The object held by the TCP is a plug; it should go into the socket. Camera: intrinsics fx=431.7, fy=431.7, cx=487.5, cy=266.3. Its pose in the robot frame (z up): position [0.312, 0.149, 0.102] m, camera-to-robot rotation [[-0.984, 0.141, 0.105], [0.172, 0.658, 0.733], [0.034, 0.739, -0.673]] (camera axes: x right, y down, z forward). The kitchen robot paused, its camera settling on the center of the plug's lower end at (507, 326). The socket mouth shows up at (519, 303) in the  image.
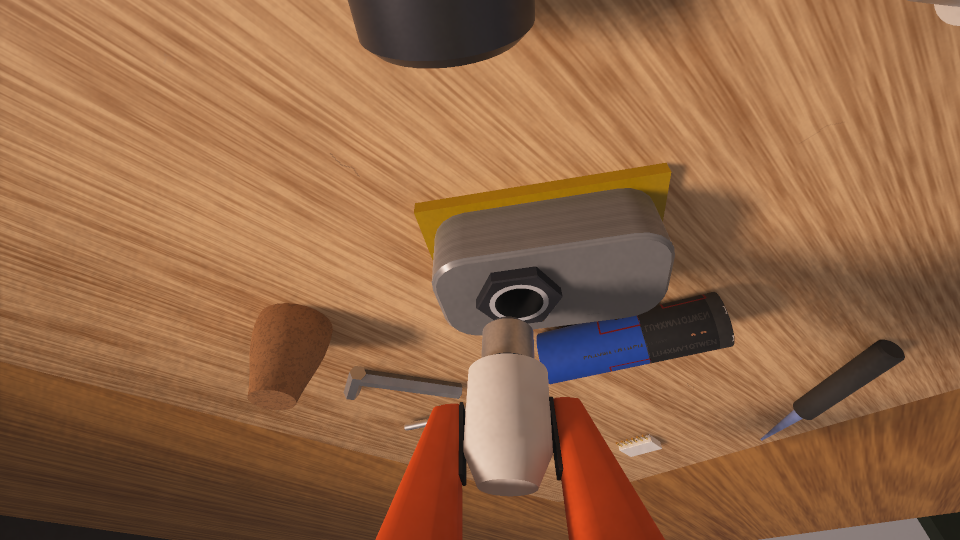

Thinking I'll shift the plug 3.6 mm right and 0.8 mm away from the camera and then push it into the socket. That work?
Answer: No. Swing the plug's back end 4 degrees right, pivoting on its tip. Then make that move, and push it straight in.
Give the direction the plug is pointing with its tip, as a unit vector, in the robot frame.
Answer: [-0.07, 0.00, -1.00]
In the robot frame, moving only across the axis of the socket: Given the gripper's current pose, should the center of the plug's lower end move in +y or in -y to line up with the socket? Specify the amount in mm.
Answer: +y, 1.1 mm
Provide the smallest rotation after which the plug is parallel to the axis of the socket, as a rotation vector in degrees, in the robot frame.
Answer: [0, -4, 0]
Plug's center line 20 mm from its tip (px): (507, 396)
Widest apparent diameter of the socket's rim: 49 px
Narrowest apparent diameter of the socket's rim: 29 px
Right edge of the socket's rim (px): (543, 301)
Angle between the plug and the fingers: 4 degrees
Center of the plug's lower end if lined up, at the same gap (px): (521, 327)
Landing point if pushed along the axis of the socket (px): (506, 303)
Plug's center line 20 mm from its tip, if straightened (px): (513, 396)
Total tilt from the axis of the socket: 4 degrees
